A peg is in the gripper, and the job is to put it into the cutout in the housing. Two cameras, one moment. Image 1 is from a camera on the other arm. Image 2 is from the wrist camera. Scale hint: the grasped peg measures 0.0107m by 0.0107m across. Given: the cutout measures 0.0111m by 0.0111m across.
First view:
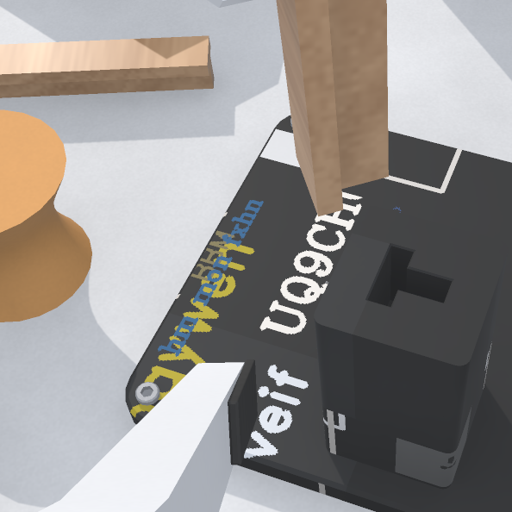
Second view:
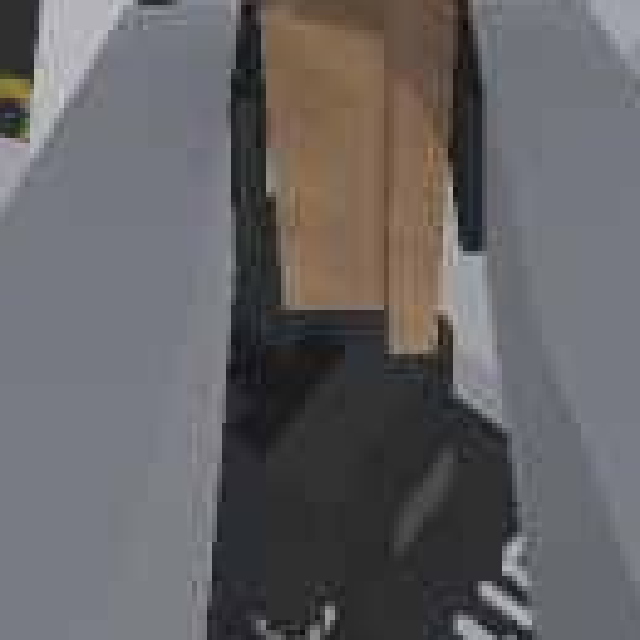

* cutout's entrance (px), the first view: (413, 281)
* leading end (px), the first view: (345, 175)
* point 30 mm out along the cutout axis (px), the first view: (420, 146)
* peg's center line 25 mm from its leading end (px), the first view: (336, 34)
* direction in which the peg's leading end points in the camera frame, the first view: [0.01, 0.56, 0.83]
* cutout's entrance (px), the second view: (250, 360)
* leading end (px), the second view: (358, 283)
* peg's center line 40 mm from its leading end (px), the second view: (355, 26)
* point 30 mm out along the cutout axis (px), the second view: (220, 228)
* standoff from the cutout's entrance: 24.9 mm
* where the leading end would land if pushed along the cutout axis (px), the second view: (369, 387)
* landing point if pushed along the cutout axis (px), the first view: (349, 284)

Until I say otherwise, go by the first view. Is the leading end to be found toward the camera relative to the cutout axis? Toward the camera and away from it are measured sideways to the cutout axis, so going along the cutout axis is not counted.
yes

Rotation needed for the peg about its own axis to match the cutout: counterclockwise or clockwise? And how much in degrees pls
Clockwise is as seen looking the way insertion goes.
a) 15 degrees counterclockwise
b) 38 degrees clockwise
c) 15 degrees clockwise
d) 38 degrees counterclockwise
b

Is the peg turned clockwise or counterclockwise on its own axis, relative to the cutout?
counterclockwise

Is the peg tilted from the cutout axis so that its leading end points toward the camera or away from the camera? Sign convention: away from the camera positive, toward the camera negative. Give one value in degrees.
3

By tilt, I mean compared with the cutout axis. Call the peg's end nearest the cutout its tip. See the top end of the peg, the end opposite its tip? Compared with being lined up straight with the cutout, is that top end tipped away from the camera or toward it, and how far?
Toward the camera, 3 degrees.

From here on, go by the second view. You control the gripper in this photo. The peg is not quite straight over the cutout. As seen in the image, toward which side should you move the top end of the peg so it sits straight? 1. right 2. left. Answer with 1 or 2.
2

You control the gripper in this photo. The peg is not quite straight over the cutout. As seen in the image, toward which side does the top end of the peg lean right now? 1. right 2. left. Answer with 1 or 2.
1

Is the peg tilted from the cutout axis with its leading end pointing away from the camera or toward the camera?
toward
